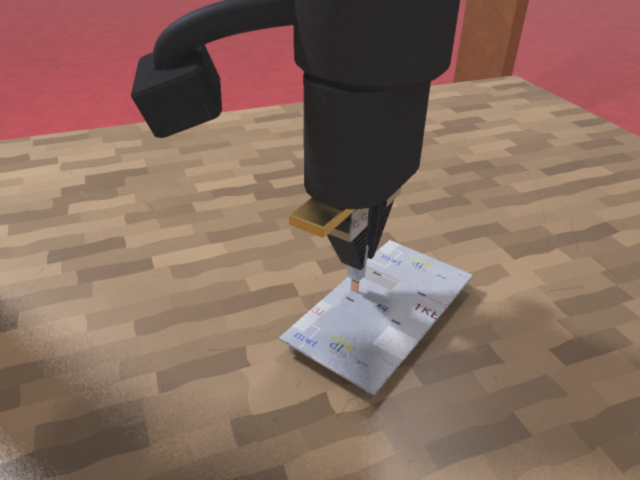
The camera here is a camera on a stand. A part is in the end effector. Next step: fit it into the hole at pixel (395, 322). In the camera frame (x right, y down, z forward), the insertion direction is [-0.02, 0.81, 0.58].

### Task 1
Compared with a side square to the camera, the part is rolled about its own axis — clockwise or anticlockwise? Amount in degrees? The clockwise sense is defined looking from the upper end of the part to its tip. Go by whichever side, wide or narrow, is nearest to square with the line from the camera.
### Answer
Hard to tell from this view: somewhere between 39.0° clockwise and 0.0°. A closer look or another angle would help.
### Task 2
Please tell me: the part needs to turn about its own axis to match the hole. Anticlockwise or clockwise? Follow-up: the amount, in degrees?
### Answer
Unclear from this view: probably between 7.0° clockwise and 32.0° anticlockwise. I'd look again from closer, or from another side.
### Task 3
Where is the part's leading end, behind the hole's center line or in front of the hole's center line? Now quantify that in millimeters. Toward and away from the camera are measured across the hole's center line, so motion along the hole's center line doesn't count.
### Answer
behind, 21.9 mm
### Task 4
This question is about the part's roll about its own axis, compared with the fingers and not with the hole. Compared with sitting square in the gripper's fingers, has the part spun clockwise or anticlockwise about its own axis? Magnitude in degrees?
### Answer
Can't tell exactly from this view: probably between 26.0° clockwise and 12.0° anticlockwise. I'd look again from closer, or from another side.
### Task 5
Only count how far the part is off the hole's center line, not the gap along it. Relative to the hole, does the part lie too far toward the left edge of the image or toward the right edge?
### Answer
It lies too far toward the left edge.
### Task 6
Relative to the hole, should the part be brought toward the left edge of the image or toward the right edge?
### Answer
It should be brought toward the right edge.
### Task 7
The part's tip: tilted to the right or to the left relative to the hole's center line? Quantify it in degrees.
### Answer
left, 1.1°
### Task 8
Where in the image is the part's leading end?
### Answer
(354, 290)
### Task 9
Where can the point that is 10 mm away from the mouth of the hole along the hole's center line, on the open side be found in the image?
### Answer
(397, 308)
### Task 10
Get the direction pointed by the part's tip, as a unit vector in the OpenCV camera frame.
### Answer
[-0.04, 0.84, 0.55]
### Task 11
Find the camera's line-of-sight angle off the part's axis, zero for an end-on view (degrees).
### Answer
52.0°
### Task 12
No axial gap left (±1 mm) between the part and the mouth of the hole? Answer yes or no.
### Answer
yes
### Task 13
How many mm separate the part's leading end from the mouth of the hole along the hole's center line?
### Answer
0.2 mm
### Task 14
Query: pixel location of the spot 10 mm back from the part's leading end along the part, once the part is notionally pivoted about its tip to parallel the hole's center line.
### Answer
(355, 277)
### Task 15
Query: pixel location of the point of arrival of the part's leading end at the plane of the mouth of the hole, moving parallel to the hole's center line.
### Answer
(354, 291)
